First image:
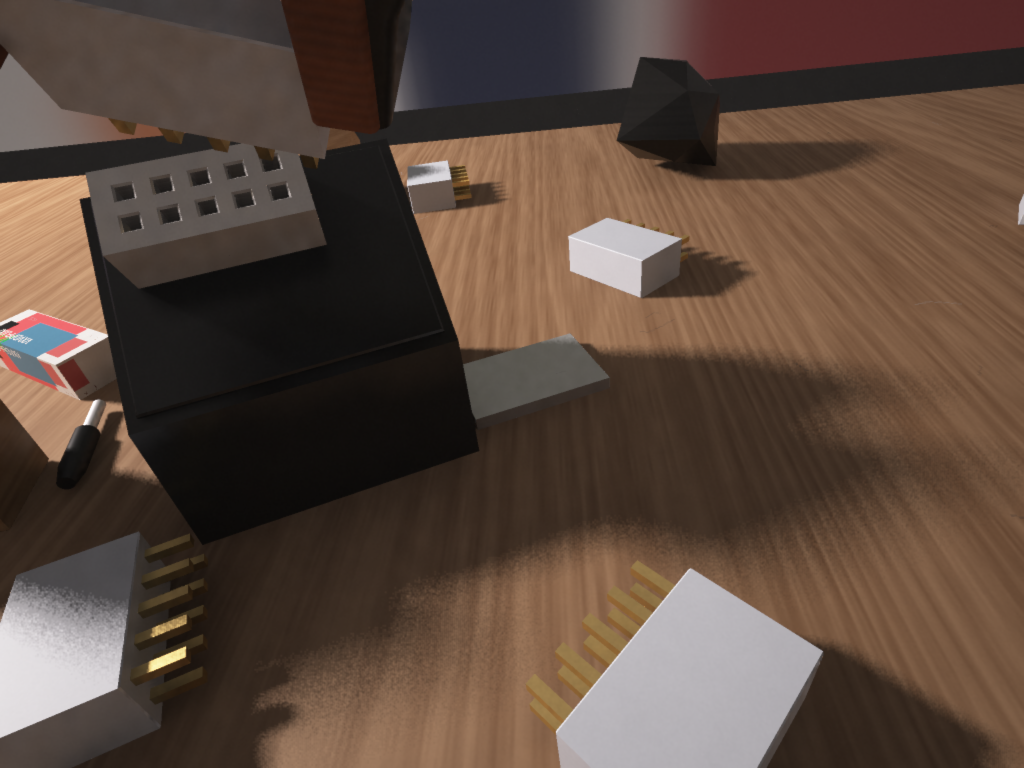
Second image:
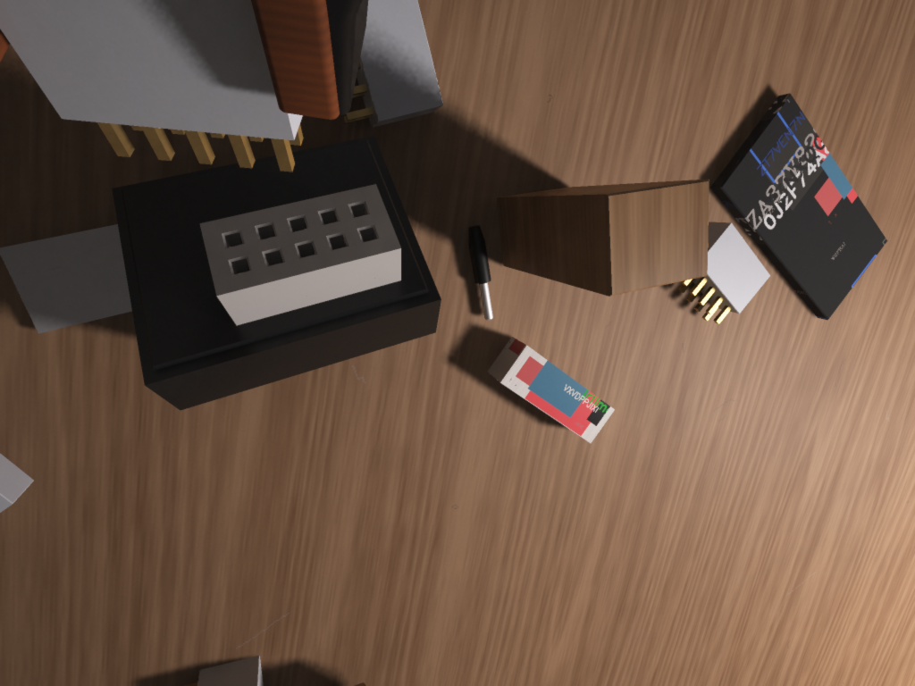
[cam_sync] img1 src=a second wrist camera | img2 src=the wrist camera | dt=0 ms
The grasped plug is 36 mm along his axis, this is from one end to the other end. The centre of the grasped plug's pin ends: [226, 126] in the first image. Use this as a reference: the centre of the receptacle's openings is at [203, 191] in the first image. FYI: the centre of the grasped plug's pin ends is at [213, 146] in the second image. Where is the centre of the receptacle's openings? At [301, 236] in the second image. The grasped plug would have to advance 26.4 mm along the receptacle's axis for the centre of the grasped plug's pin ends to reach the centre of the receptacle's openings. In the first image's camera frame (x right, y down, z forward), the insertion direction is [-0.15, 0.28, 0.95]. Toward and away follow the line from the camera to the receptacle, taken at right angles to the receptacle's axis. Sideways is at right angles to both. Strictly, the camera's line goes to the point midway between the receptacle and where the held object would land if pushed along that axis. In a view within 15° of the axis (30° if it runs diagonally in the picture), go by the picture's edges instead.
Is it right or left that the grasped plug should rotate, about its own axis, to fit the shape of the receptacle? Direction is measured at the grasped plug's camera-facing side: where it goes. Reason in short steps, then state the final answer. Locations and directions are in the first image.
Across its leading end, its midline runs from [126, 106] to [321, 144]
Matched to the receptacle, that would run from [126, 144] to [318, 109]
So it's rolled about 25° left
Answer: Right
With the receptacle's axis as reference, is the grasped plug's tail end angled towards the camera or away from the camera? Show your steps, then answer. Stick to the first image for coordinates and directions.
If it were straight, the grasped plug would be seen about 42° from end-on
It's seen about 34° from end-on
Its tail end leans 42 - 34 = 8° towards the camera, so its leading end points away from the camera
Answer: Towards
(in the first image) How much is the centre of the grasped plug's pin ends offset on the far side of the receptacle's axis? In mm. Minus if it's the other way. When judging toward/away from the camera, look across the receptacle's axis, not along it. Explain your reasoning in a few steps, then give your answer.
The first image: leading end at [226, 126], receptacle at [203, 191]
The second image: leading end at [213, 146], receptacle at [301, 236]
Let g be the gap along the axis, d the offset away from the first image's camera, and s the offset to the right in the first image
s ≈ 10.2 mm
In the first image it looks 8.5 mm out along the axis: 0.61 g + 0.79 d - 0.04 s = 8.5
In the second image it looks 21.1 mm out along the axis: 0.59 g - 0.79 d - 0.17 s = 21.1
Solving: g = 26.5 mm, d = -9.1 mm
Answer: -9.1
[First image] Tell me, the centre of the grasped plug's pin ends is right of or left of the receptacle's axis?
Right
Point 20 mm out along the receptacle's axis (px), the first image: [165, 130]
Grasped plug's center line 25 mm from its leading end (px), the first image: [174, 24]
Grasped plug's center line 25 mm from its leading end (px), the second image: [160, 19]
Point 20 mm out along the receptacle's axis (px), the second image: [286, 182]
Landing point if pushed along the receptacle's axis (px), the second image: [247, 224]
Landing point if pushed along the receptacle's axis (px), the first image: [263, 206]
